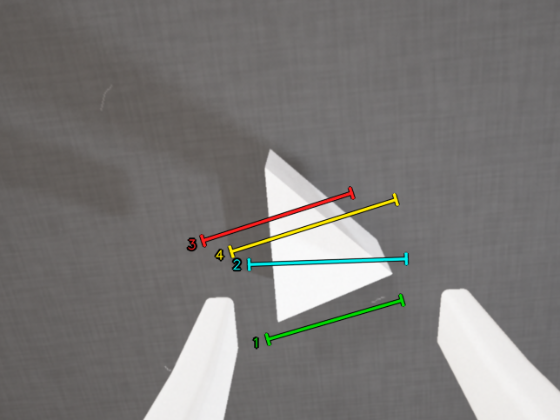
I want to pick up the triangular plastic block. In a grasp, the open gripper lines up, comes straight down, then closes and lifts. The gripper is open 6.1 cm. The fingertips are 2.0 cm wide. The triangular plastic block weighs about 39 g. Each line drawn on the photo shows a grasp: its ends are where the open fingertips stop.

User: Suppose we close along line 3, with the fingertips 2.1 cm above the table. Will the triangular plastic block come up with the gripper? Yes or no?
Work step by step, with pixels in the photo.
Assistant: Open fingertips: [203, 240] and [351, 193]
Way in: clear.
The fingers overlap it by 0.9 cm from their tips.
Width at the pads: 2.3 cm
Once gripped, the pads press on it about 25° from head-on.
Weight: about 39 g
Center of mass: [311, 240], 1.6 cm horizontally from the middle of where it's gripped
The pads can hold that.
Answer: Yes
